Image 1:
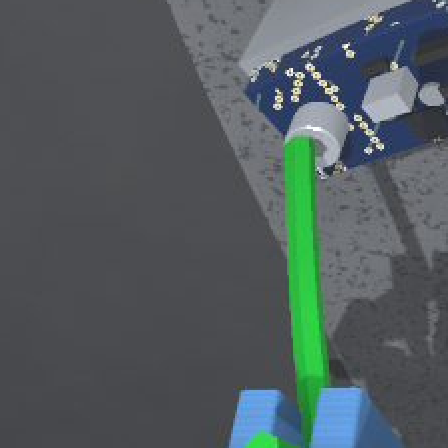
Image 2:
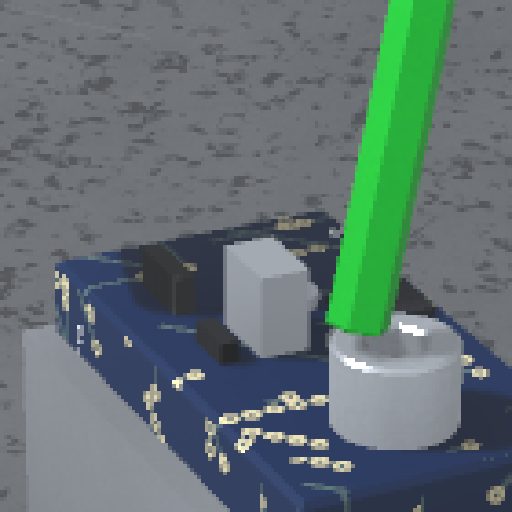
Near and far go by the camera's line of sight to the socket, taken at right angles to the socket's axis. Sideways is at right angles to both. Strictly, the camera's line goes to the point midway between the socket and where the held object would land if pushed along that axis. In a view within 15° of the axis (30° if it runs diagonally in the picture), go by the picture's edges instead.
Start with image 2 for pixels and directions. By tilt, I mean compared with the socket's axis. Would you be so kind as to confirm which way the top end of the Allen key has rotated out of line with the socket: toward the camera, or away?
Away

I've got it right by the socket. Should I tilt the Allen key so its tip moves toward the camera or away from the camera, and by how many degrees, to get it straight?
Tip away from the camera, 15°

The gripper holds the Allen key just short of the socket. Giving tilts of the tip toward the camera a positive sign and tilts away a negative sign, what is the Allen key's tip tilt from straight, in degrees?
+15°

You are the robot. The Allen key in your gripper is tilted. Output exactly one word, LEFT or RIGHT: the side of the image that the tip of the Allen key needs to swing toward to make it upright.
RIGHT

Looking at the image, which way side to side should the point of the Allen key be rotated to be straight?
Right

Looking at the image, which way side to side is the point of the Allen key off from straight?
Left

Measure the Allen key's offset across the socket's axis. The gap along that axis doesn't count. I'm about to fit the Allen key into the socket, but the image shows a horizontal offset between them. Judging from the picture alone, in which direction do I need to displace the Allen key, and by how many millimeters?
Right, 3.8 mm.

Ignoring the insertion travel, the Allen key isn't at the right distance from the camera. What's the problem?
It's too close to the camera.
